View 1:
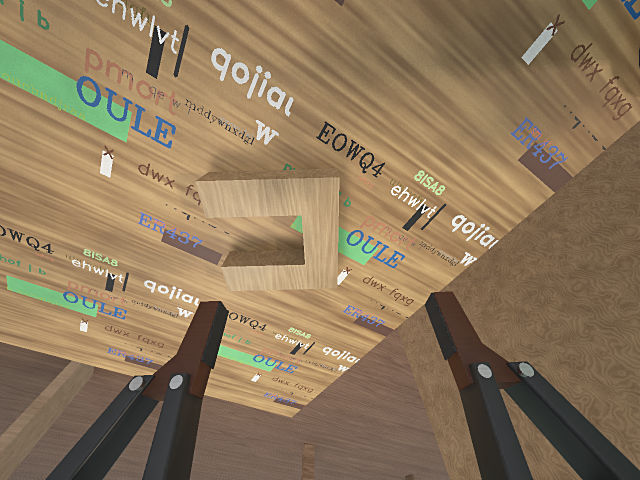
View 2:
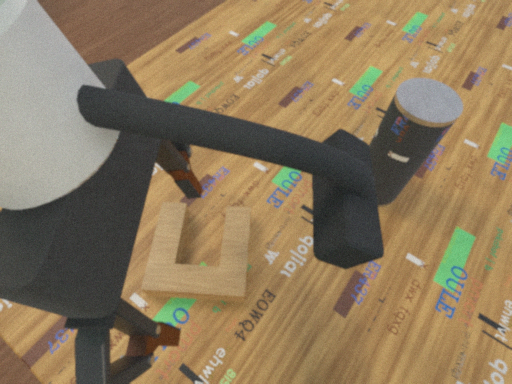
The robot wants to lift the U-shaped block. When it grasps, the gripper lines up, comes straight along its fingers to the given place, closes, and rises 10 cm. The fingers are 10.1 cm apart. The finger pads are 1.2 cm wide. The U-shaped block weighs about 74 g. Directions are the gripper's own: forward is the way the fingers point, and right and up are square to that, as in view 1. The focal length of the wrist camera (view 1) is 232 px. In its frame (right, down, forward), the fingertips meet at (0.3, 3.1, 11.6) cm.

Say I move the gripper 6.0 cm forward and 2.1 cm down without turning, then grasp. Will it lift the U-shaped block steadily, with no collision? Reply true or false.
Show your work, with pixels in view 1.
Open fingertips: (255, 245) and (390, 240)
Their height above the table: 2.0 cm
Way in: clear.
The fingers overlap it by 0.3 cm from their tips.
Width at the pads: 2.5 cm
Once gripped, the pads press on it head-on.
Weight: about 74 g
Center of mass: (286, 234)
The pads can hold that.
Answer: true
